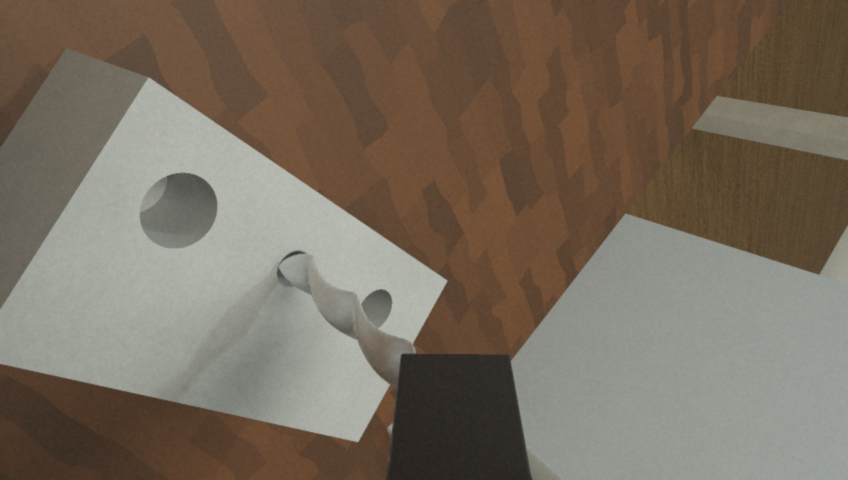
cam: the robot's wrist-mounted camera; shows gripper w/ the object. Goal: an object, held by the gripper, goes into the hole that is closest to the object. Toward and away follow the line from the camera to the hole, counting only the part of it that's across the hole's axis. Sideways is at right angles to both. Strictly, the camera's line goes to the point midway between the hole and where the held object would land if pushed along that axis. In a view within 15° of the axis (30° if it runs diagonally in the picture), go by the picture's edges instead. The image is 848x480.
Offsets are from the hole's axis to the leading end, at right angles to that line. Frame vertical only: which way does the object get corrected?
Toward the bottom

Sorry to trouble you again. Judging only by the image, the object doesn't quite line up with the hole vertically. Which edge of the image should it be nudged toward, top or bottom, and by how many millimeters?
Bottom, 1 mm

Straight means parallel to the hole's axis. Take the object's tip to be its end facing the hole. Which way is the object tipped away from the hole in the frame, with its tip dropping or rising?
rising

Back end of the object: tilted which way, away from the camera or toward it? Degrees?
Toward the camera, 8°

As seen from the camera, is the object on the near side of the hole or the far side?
near
